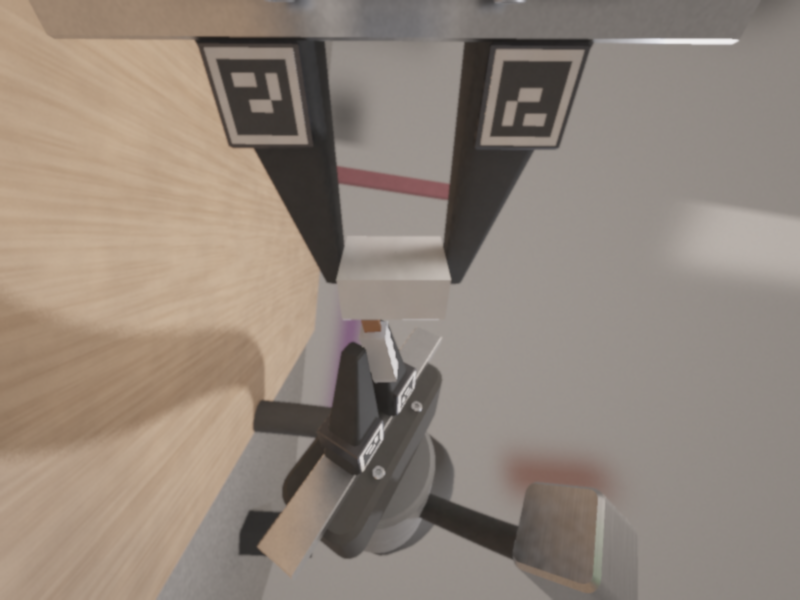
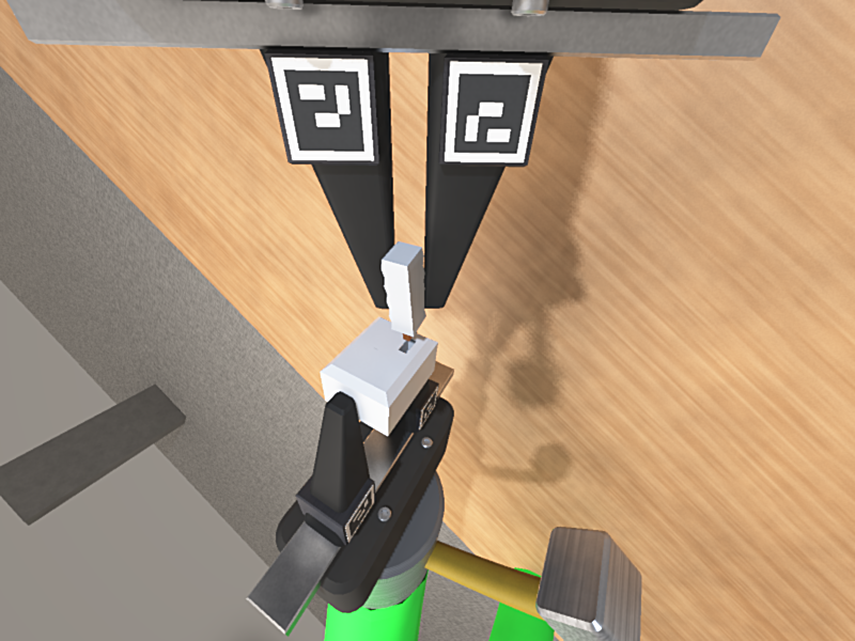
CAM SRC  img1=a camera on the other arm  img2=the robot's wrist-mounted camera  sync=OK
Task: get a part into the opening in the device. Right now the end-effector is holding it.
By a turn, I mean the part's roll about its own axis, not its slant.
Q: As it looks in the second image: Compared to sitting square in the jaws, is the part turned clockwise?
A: yes
